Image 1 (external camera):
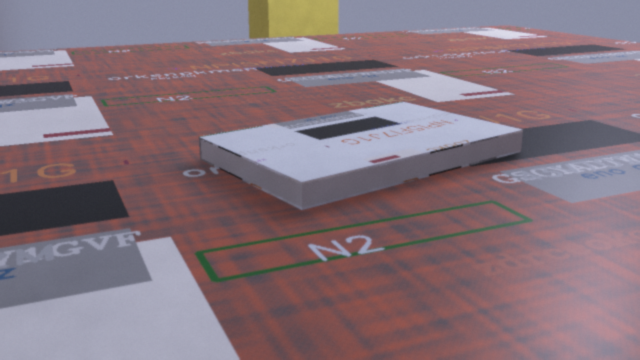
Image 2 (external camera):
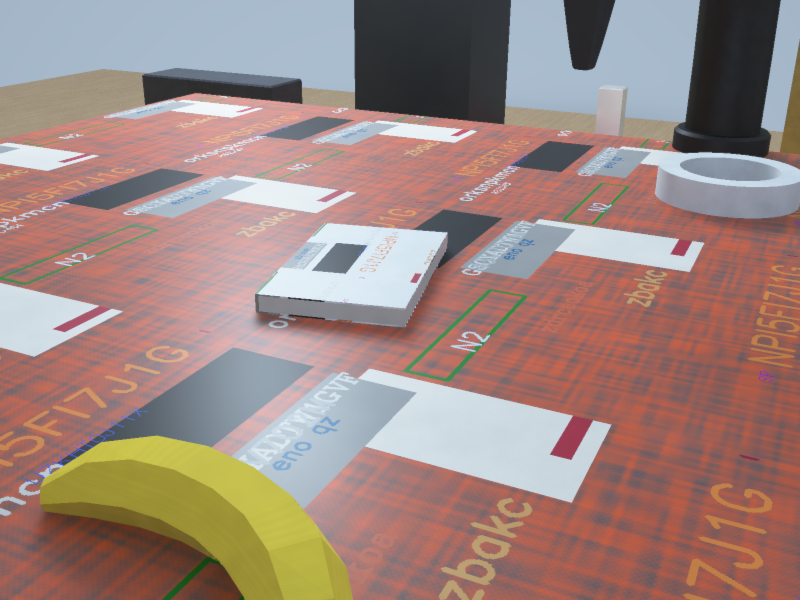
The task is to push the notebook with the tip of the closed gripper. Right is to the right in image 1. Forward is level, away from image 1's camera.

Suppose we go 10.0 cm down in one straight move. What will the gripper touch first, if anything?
Nothing
